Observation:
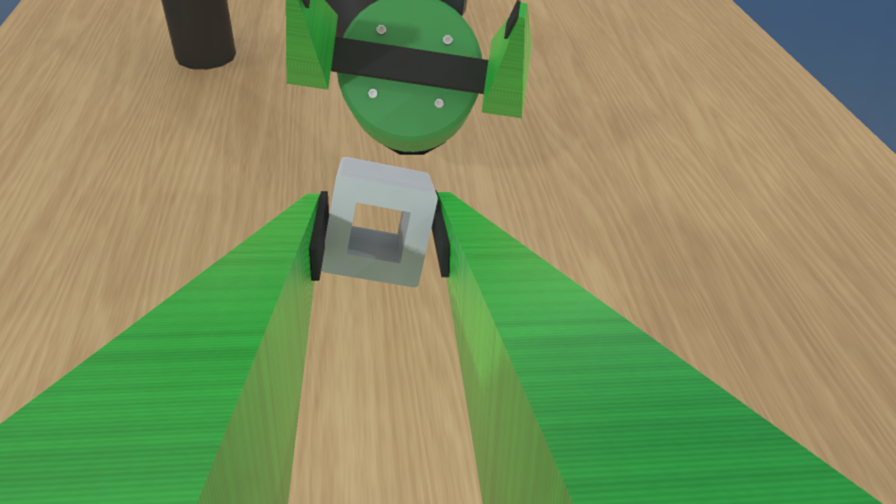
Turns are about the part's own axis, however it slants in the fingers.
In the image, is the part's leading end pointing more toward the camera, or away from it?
away
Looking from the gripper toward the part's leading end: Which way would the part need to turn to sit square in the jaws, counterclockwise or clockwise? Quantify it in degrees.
12° counterclockwise
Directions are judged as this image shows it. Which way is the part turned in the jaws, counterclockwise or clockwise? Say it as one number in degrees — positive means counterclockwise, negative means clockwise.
-12
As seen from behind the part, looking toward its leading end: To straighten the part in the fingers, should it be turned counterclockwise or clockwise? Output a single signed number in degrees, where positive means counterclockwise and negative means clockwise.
12
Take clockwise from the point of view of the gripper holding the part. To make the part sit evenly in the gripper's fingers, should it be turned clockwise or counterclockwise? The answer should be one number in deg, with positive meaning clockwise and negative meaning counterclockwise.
-12
